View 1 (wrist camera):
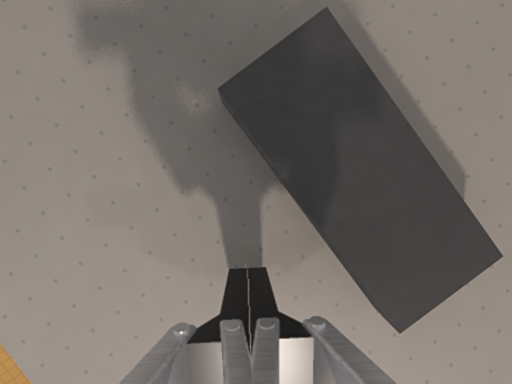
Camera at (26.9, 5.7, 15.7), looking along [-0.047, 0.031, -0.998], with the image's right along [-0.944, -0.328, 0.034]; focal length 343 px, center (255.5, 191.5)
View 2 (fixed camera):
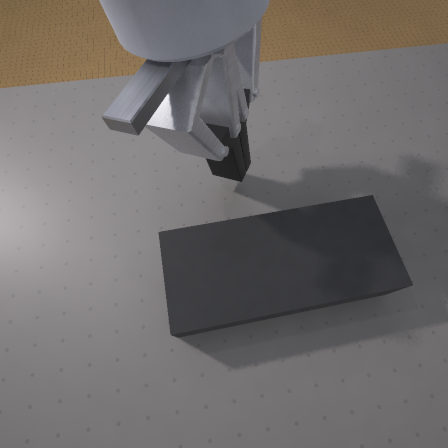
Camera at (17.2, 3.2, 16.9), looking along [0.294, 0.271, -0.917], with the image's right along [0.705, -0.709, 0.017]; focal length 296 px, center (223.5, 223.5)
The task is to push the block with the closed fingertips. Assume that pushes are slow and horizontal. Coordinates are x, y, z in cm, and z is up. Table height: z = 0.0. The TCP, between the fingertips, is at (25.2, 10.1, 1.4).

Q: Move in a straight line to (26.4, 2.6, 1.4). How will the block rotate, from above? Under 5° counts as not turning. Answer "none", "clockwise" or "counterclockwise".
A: clockwise

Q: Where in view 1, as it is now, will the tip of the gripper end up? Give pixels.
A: (280, 108)
